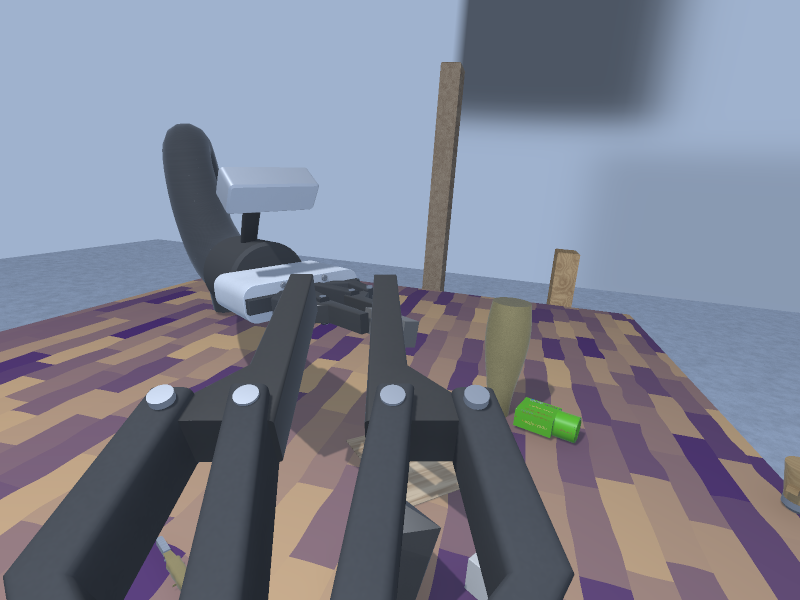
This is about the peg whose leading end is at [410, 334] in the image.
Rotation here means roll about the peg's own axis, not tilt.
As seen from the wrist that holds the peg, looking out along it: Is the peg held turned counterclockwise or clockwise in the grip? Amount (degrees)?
Counterclockwise, 14°
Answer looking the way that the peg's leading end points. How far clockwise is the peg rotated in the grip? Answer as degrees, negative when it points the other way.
-14
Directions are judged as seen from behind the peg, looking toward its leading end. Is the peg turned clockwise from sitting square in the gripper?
No
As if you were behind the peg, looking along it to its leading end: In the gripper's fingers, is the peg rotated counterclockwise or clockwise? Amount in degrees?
Counterclockwise, 14°
